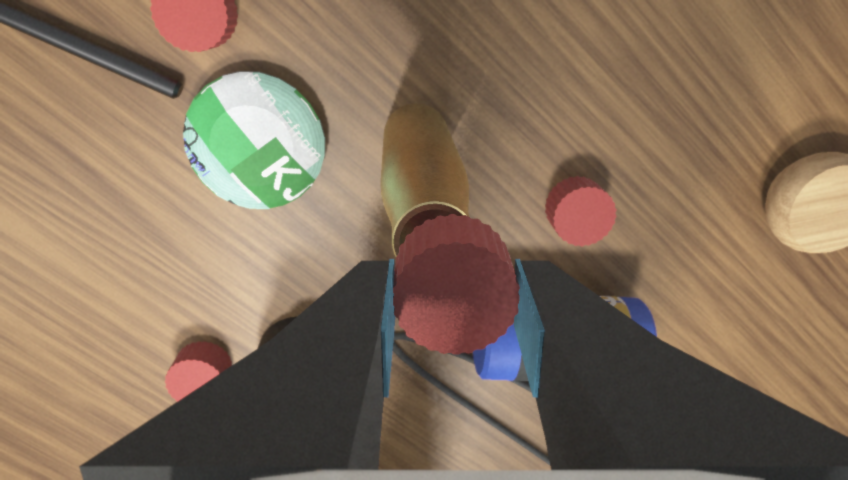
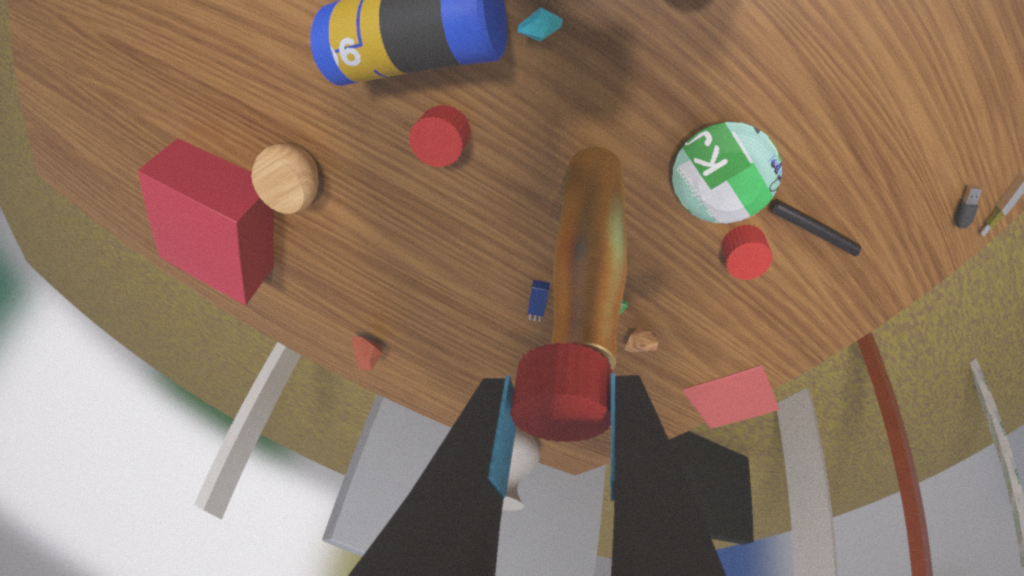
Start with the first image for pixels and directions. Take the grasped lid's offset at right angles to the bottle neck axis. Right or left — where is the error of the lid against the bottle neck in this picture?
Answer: Right
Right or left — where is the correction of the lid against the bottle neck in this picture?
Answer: Left
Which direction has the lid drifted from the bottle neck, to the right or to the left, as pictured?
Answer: It has drifted to the right.
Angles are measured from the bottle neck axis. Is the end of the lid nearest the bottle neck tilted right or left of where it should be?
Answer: right
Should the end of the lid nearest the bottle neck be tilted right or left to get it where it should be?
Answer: left
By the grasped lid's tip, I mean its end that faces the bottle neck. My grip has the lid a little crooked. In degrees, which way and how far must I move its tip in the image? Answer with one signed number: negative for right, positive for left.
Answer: 3°
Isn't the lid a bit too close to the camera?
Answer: No
